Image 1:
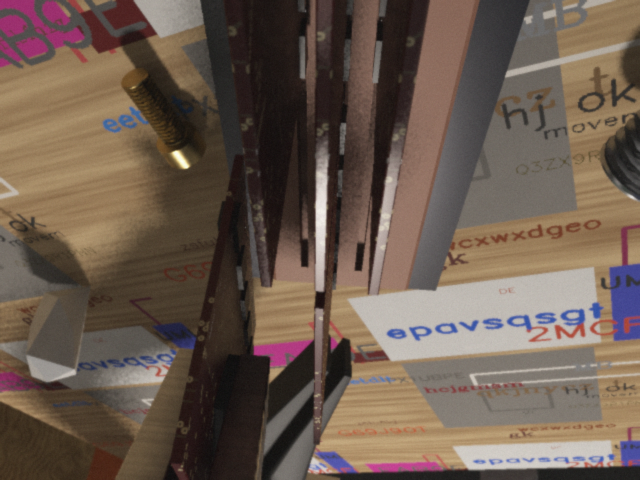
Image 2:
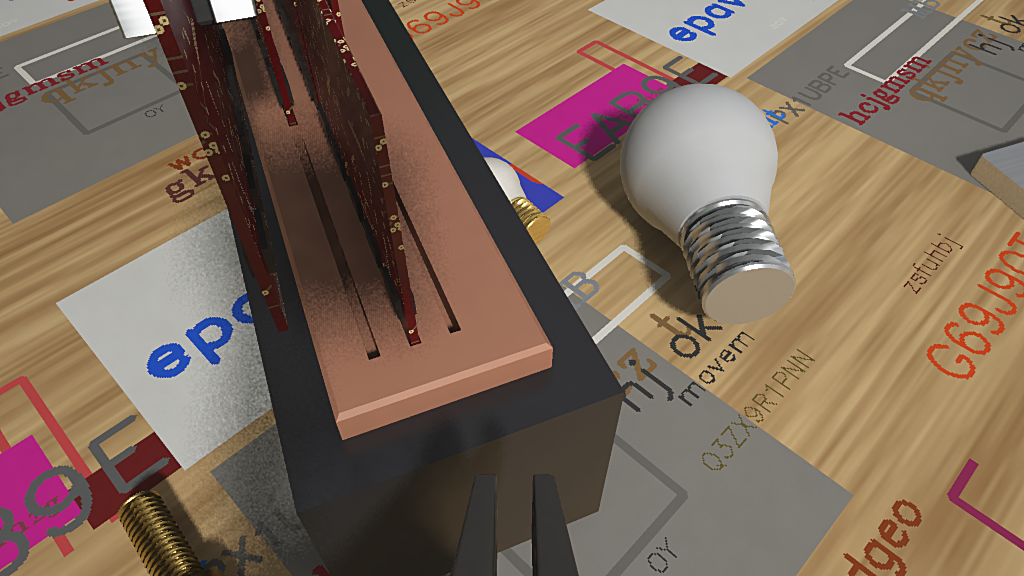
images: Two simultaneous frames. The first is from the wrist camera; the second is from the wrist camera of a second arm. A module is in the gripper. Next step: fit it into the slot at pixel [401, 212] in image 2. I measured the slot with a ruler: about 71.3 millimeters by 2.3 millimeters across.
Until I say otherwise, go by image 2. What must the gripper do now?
Turn the module 2.3 degrees counterclockwise, as seen from its back end. Move the module 27.1 mm right and 5.1 mm away from the camera. Then guide it straight in.
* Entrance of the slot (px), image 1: (366, 195)
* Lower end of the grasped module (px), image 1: (247, 255)
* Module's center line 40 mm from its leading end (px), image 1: (218, 420)
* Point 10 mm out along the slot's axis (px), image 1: (365, 227)
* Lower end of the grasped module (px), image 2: (255, 191)
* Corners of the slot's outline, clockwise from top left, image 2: (356, 123), (365, 121), (459, 326), (448, 330)
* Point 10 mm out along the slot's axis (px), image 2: (396, 177)
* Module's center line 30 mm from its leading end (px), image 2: (204, 48)
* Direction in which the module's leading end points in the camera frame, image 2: [0.00, 0.65, 0.76]
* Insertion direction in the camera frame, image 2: [0.00, 0.65, 0.76]
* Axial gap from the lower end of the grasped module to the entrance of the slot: 18.2 mm
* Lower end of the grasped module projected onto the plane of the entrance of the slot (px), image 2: (279, 256)
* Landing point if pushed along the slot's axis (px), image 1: (258, 195)
